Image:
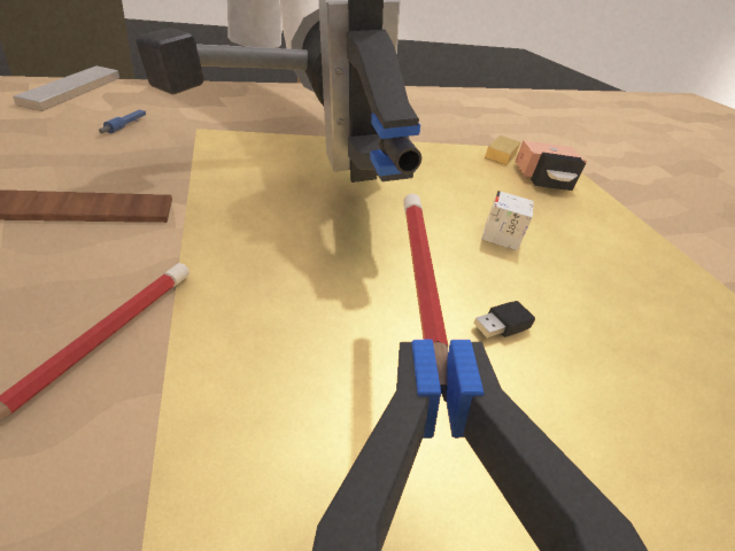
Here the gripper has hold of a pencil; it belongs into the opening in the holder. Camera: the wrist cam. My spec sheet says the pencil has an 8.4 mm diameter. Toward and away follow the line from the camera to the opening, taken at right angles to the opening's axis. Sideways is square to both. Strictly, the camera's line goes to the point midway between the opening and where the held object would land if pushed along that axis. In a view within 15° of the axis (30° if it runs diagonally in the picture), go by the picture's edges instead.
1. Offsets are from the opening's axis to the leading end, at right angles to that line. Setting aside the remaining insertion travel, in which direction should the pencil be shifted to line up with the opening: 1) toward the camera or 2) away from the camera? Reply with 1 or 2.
1
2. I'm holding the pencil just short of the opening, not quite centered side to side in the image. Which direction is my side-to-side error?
Leftward.
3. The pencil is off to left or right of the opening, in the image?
Left
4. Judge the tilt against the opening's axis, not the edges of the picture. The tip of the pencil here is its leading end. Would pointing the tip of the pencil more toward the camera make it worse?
No
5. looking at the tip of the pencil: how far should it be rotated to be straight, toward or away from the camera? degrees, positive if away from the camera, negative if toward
-9°
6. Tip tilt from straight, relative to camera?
9° away from the camera.
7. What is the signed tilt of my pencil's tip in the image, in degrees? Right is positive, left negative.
12°
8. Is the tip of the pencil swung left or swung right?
It's swung right.
